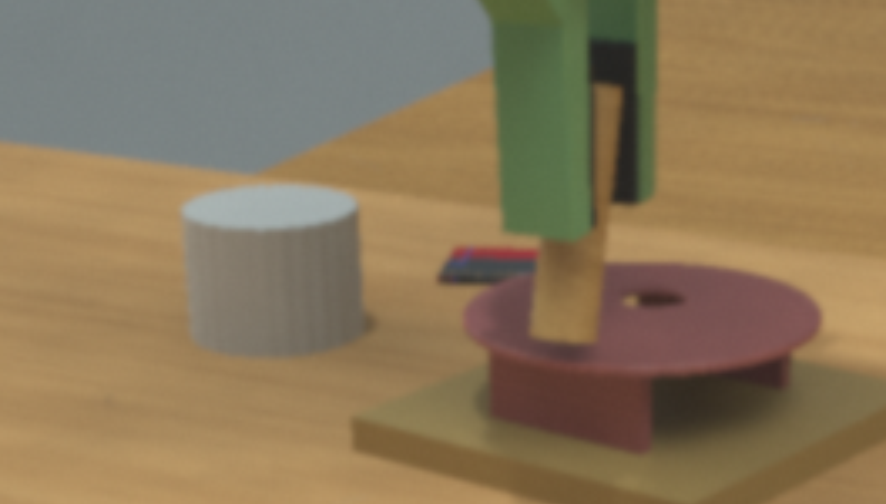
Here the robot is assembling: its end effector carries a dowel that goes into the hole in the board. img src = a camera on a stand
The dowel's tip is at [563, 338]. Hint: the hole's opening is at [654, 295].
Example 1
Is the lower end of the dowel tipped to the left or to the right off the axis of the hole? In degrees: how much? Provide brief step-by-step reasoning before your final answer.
Lower end at [563, 338]
10 mm back along its center line: [569, 280]
If it were straight, that would be at [562, 282]
The difference has a component of 6.6 px to the right
At about 5.86 px/mm, that's 6.6 / 5.86 = 1.1 mm
Its tail end leans asin(1.1 / 10) = 6° that way, so its lower end points to the left
Answer: 6° left
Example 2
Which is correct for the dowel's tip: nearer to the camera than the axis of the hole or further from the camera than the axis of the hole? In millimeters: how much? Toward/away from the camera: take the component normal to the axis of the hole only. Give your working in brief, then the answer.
Lower end at [563, 338], hole at [654, 295]
Gap along the axis ≈ 3.0 mm
Pushed straight in, it lands at [563, 355]
Its miss has a component of 59.4 px nearer to the camera
Scale that way ≈ 1.66 px/mm
Offset = 59.4 / 1.66 = 35.8 mm
Answer: 35.8 mm nearer
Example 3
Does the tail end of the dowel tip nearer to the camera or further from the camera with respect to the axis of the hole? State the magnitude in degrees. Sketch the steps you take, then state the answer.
Lower end at [563, 338]
10 mm back along its center line: [569, 280]
If it were straight, that would be at [562, 282]
The difference has a component of 3.7 px further from the camera
At about 1.65 px/mm, that's 3.7 / 1.65 = 2.2 mm
Its tail end leans asin(2.2 / 10) = 13° that way, so its lower end points nearer to the camera
Answer: 13° further
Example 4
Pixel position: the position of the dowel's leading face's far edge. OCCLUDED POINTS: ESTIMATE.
[563, 336]
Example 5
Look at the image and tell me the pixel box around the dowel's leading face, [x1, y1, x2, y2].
[530, 334, 596, 343]
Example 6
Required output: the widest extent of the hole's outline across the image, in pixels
66
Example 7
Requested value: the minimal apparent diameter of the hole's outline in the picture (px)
19
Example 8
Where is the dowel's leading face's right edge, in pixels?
[596, 342]
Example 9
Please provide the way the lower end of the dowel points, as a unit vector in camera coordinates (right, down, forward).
[-0.11, 0.98, 0.16]
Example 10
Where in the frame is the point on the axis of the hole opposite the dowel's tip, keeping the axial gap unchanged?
[654, 279]
